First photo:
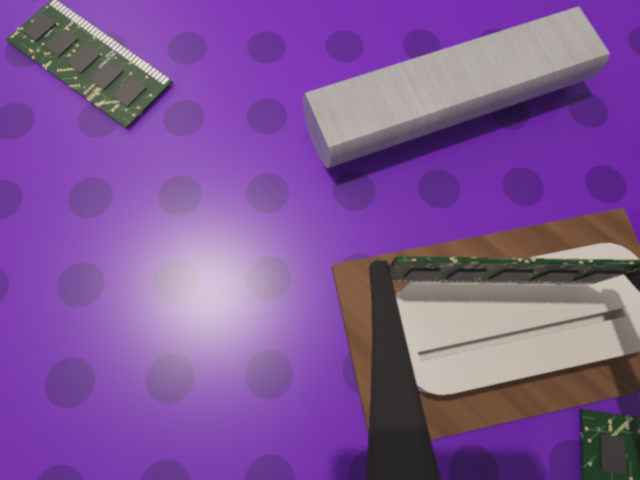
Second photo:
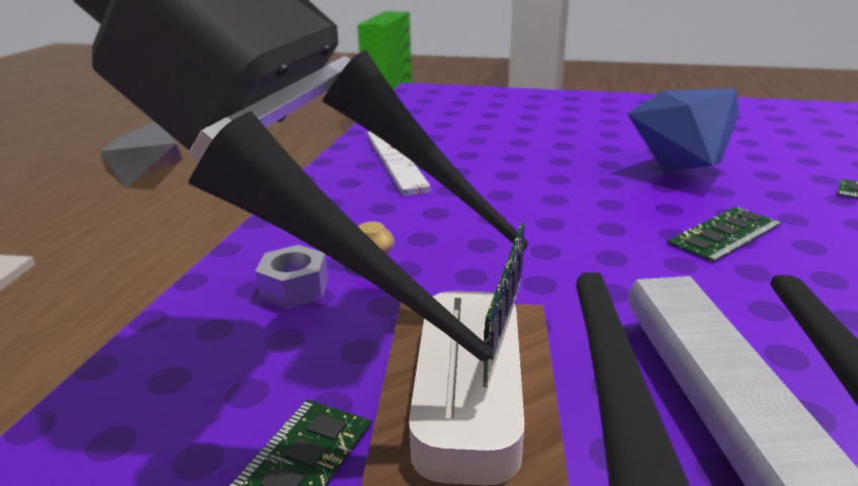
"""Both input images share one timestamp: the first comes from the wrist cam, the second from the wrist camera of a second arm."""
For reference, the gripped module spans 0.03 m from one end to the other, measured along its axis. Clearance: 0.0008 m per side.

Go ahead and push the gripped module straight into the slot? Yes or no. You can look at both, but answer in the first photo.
No. Roll the gripped module 12° counterclockwise, as seen from its back end. Shift the gripped module 21 mm down in the image and 7 mm away from the camera. Then push it straight in.
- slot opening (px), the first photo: x=523, y=334
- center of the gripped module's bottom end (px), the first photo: x=485, y=281
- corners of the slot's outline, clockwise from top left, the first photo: x=417, y=351, x=622, y=308, x=625, y=316, x=420, y=361
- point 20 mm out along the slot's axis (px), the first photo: x=553, y=328
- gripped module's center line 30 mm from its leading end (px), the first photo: x=526, y=260
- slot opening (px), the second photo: x=454, y=349
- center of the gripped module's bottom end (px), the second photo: x=504, y=328
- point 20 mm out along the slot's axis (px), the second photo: x=454, y=308
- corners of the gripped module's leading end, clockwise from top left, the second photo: x=517, y=283, x=520, y=283, x=488, y=385, x=483, y=384
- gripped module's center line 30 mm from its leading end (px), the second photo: x=507, y=264
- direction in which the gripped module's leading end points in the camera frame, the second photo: [0.02, 0.88, 0.47]
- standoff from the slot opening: 5 mm
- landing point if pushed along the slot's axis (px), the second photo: x=504, y=337
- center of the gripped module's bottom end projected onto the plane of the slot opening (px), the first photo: x=481, y=283
